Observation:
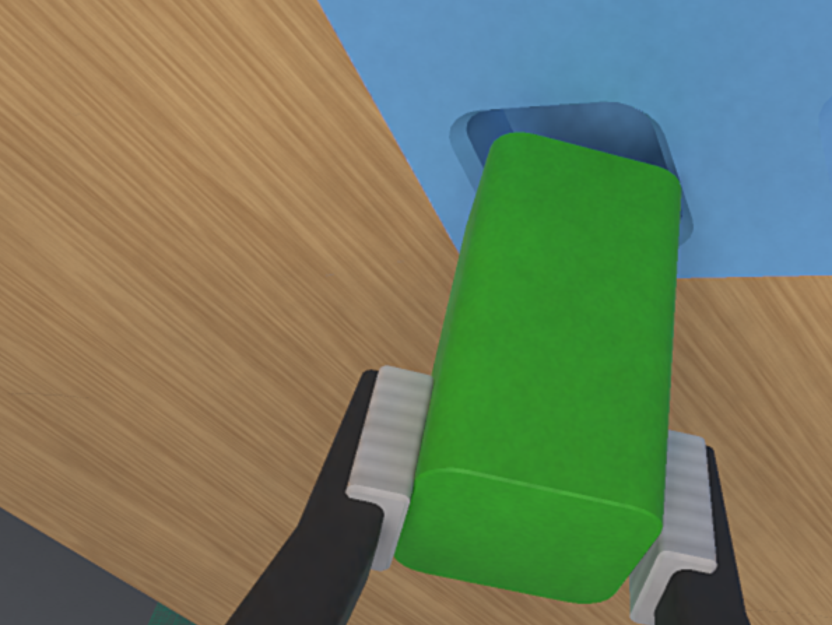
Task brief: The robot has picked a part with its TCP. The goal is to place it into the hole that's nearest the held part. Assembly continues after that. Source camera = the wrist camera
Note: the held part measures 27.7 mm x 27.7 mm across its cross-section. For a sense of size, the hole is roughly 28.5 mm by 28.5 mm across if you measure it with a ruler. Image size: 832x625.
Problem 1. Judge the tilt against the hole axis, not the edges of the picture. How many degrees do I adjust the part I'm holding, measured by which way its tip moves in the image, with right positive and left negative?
5°
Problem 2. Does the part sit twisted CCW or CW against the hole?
It sits twisted 31° CW.
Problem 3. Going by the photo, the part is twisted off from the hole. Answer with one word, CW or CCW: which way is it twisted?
CW
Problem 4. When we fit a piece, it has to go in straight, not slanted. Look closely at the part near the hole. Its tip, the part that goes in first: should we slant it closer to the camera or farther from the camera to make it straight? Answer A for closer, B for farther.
A
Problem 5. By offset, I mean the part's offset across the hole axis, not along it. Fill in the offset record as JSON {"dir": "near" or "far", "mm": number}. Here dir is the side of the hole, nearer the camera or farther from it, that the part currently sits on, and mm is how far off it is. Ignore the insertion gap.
{"dir": "far", "mm": 1}
